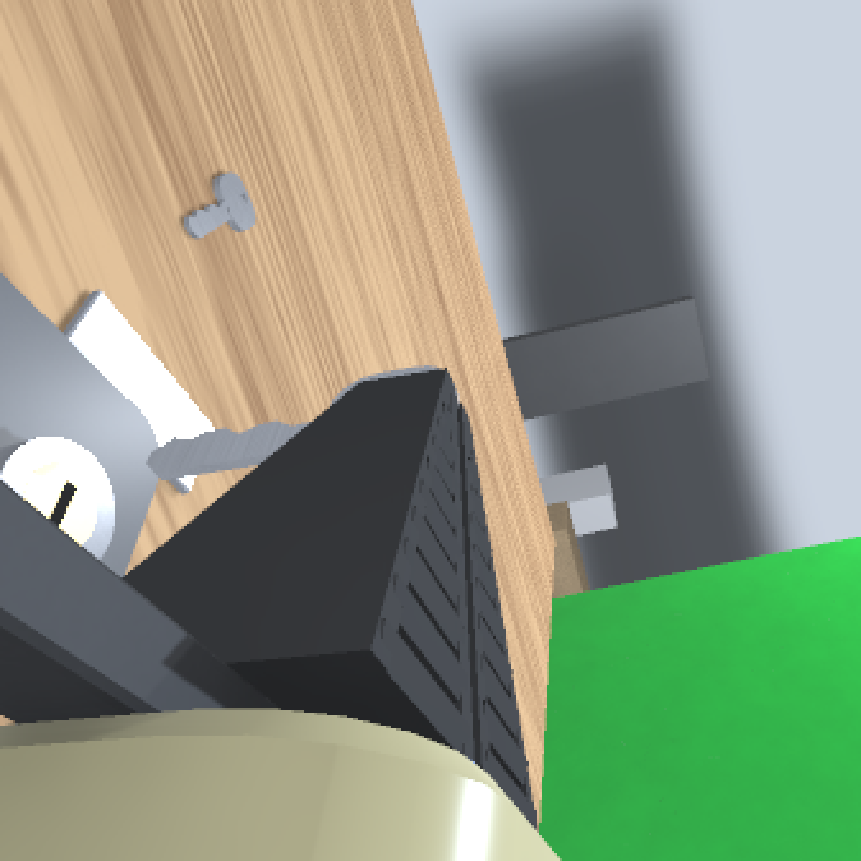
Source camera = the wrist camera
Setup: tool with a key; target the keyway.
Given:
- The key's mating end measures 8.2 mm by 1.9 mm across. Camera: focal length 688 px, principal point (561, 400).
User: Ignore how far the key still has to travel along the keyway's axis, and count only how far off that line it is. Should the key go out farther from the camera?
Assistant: No

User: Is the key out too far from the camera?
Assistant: Yes

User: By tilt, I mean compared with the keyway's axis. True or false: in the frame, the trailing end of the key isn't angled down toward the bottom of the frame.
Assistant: False

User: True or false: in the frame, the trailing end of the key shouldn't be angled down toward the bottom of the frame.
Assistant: True
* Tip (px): (152, 461)
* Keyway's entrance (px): (61, 506)
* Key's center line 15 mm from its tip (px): (234, 447)
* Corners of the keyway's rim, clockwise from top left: (66, 480), (76, 488), (56, 532), (45, 525)
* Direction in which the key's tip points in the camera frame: [-0.98, 0.16, 0.13]
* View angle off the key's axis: 51.6°
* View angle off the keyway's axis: 48.9°
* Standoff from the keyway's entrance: 11.9 mm
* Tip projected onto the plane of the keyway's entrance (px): (86, 476)
